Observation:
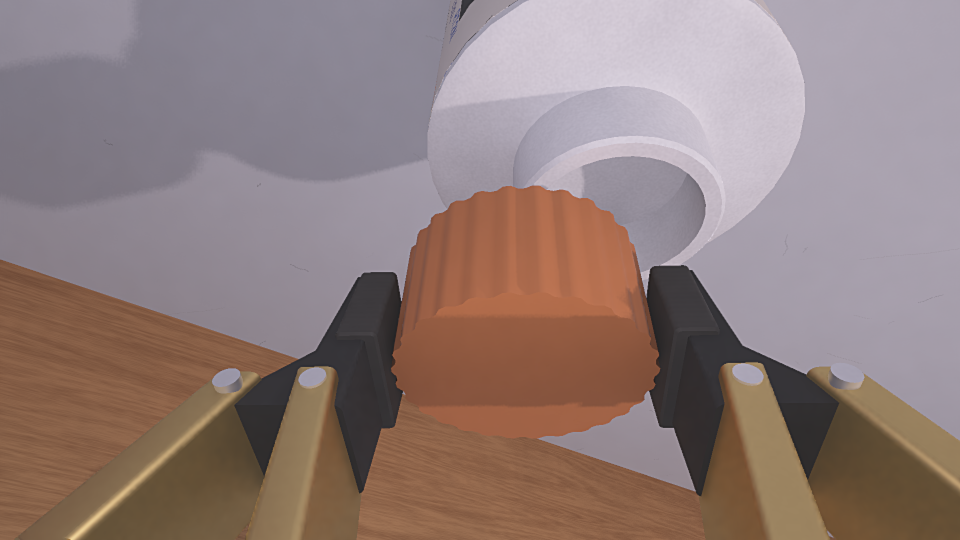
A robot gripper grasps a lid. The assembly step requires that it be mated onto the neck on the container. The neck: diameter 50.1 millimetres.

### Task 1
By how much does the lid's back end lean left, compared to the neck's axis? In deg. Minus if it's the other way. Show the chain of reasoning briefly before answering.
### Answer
Leading end at (521, 274)
20 mm back along its center line: (522, 340)
If it were straight, that would be at (521, 343)
The difference has a component of 1.7 px right
At about 4.43 px/mm, that's 1.7 / 4.43 = 0.4 mm
Its back end leans asin(0.4 / 20) = 1° that way, so its leading end points left
Answer: -1

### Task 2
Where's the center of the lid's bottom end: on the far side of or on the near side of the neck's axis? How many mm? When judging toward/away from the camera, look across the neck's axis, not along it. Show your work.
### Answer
Leading end at (521, 274), neck at (616, 224)
Gap along the axis ≈ 7.8 mm
Pushed straight on, it lands at (521, 251)
Its miss has a component of 19.0 px to the far side
Scale that way ≈ 2.72 px/mm
Offset = 19.0 / 2.72 = 7.0 mm
Answer: far side, 7.0 mm

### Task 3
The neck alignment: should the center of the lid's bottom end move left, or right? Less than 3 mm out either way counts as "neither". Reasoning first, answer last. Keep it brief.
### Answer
Leading end at (521, 274), neck at (616, 224)
Gap along the axis ≈ 7.8 mm
Pushed straight on, it lands at (521, 251)
Its miss has a component of 96.8 px left
Scale that way ≈ 4.05 px/mm
Offset = 96.8 / 4.05 = 23.9 mm
Answer: right
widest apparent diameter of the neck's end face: 207 px
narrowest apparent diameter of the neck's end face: 139 px
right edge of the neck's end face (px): (720, 214)
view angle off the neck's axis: 46°
